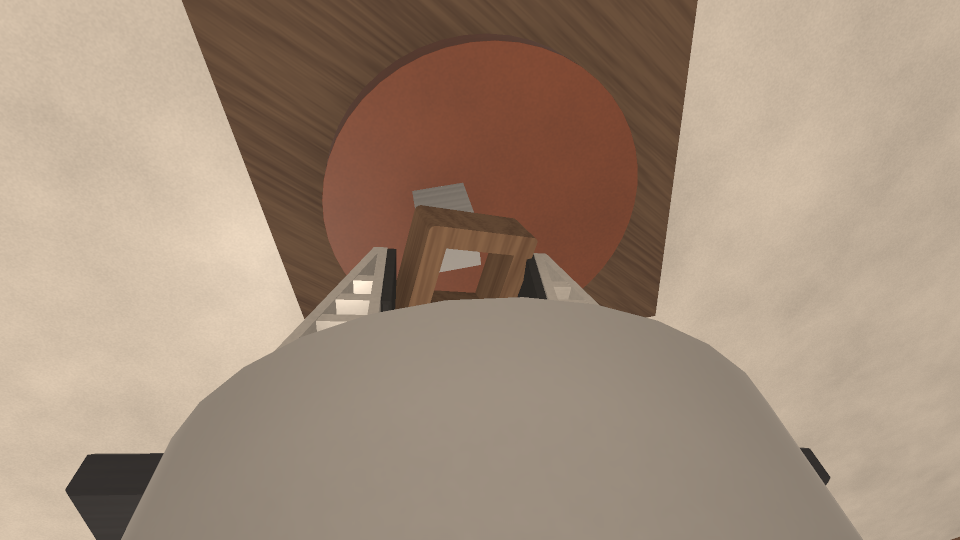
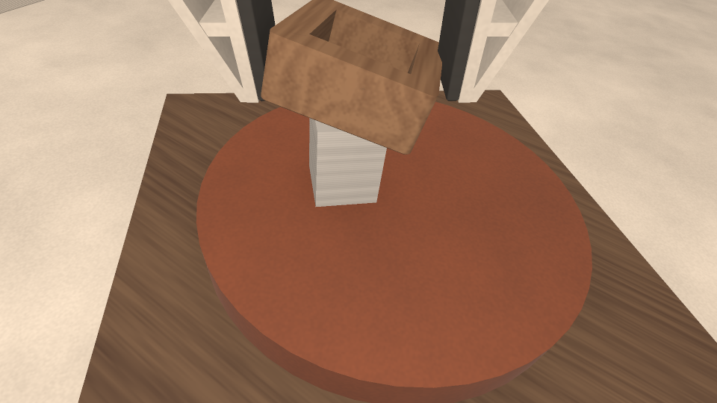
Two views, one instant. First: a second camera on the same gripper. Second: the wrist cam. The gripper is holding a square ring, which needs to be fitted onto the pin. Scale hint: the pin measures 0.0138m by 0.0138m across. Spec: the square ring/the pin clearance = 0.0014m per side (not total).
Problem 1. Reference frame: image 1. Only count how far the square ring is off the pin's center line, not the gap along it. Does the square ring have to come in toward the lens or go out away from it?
in

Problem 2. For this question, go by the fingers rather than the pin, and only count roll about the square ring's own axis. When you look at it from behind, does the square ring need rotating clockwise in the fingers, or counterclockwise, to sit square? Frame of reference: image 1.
counterclockwise

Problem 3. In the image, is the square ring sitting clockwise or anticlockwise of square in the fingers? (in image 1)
clockwise

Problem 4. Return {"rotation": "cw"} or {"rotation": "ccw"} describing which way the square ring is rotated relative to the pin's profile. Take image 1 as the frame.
{"rotation": "cw"}

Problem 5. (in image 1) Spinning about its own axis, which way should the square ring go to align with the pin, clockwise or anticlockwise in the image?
It should go anticlockwise.

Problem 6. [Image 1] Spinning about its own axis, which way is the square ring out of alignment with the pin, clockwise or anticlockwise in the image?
It's out clockwise.

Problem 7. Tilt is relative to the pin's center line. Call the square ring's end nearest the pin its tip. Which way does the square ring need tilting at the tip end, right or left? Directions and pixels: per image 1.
Right
